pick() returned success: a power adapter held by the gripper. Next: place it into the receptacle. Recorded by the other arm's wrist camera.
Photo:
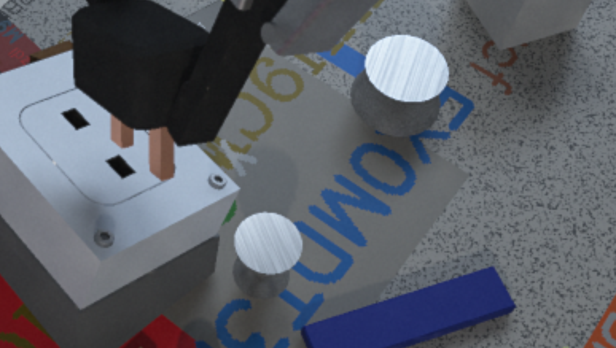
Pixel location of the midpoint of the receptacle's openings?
(97,142)

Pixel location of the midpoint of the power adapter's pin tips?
(141,159)

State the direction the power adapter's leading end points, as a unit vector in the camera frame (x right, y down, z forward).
[0.00, 0.91, 0.41]

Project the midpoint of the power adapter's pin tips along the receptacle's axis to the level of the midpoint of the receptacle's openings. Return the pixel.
(121,206)

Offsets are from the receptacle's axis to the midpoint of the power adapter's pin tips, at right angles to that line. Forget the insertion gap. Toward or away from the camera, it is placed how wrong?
Too much toward the camera

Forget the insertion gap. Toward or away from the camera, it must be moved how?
Away from the camera

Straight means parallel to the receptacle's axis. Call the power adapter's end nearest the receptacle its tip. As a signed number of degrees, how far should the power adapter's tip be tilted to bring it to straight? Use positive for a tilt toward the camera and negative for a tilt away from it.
-14°

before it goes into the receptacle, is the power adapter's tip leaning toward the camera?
yes

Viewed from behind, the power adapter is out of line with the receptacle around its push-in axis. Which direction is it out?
Clockwise

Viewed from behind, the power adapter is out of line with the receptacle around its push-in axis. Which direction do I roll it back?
Counterclockwise

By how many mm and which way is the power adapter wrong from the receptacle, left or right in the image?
13.5 mm right

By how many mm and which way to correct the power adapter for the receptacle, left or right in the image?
13.5 mm left

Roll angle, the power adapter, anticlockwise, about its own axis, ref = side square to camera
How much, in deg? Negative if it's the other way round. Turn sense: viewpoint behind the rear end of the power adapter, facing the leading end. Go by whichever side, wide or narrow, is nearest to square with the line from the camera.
29

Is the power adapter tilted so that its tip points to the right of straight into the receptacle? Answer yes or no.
yes
